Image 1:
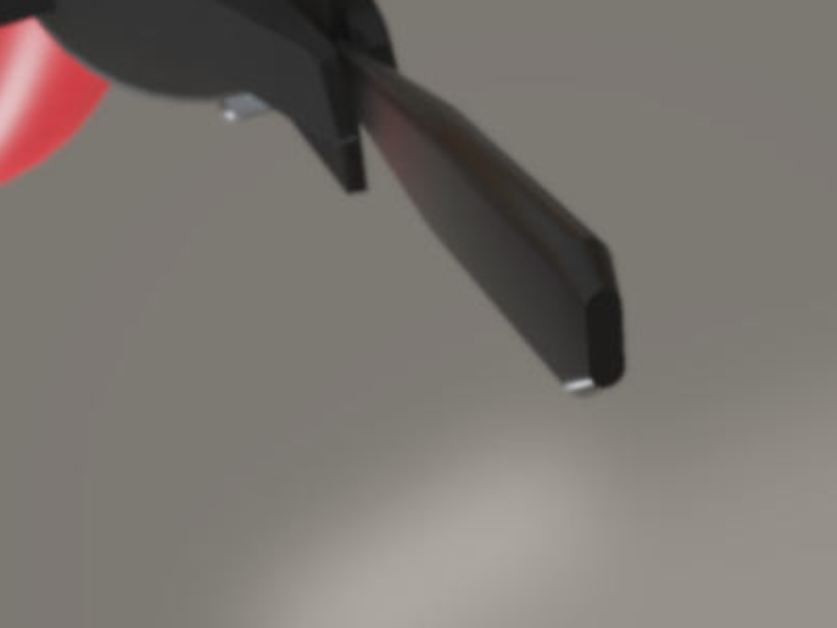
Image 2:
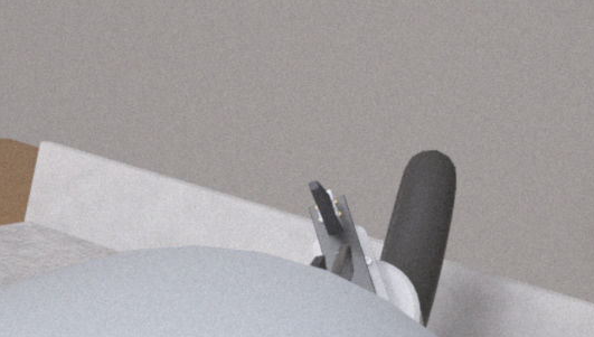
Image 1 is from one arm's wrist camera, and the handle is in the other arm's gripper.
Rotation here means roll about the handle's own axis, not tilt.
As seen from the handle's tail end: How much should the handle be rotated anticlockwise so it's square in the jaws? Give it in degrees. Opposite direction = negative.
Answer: -7

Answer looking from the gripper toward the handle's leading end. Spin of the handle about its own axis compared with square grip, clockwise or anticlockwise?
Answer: anticlockwise

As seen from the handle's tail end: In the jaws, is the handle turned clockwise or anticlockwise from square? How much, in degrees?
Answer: anticlockwise, 7°
